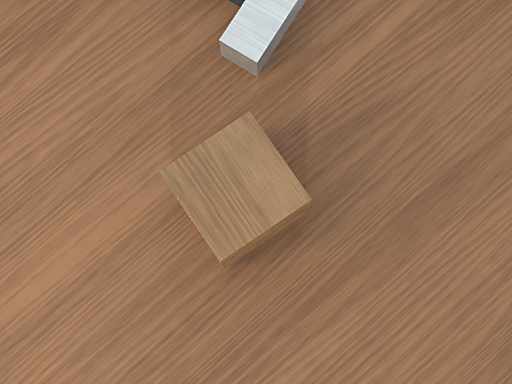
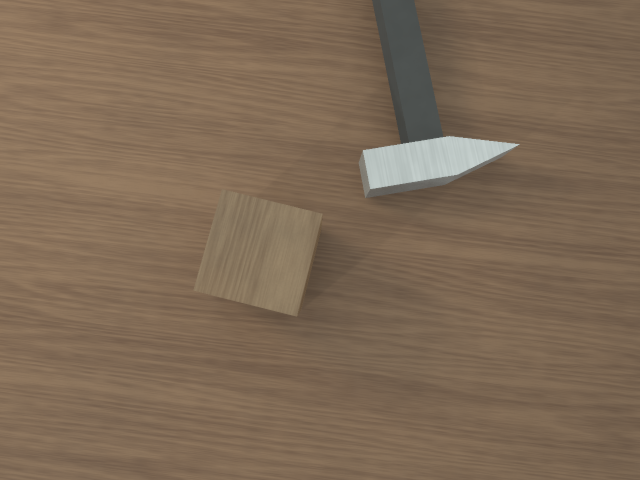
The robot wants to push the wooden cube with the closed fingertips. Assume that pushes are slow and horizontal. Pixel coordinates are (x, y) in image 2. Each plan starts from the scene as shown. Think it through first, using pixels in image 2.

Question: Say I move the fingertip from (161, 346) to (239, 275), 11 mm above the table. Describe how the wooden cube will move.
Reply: Center of mass: (265, 255)
Looking along the push, its line passes 4 mm left of the center of mass.
The fingertip meets that side 33° from head-on, so it slides along it, and the force ends up left of the center of mass.
That turns it clockwise.
Answer: It slides, and turns clockwise by about 10° (seen from above).

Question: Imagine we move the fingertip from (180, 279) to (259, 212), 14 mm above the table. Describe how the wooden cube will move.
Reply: Center of mass: (265, 255)
Looking along the push, its line passes 23 mm left of the center of mass.
Pushing on the left turns it clockwise.
Answer: It slides, and turns clockwise by about 25° (seen from above).

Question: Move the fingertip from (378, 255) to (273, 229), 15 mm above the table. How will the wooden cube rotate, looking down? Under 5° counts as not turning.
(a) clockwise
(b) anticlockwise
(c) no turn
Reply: Center of mass: (265, 255)
Looking along the push, its line passes 16 mm right of the center of mass.
Pushing on the right turns it counterclockwise.
Answer: b

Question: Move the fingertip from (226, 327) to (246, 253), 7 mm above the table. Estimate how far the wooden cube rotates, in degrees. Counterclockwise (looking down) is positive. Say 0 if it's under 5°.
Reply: Center of mass: (265, 255)
Looking along the push, its line passes 14 mm left of the center of mass.
Pushing on the left turns it clockwise.
Answer: -30

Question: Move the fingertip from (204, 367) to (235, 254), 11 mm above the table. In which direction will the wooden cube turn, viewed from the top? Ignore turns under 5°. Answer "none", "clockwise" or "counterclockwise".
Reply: Center of mass: (265, 255)
Looking along the push, its line passes 19 mm left of the center of mass.
Pushing on the left turns it clockwise.
Answer: clockwise

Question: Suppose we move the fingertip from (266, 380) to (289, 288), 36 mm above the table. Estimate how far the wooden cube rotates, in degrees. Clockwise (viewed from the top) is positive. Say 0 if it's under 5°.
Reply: Center of mass: (265, 255)
Looking along the push, its line passes 18 mm right of the center of mass.
Pushing on the right turns it counterclockwise.
Answer: -17
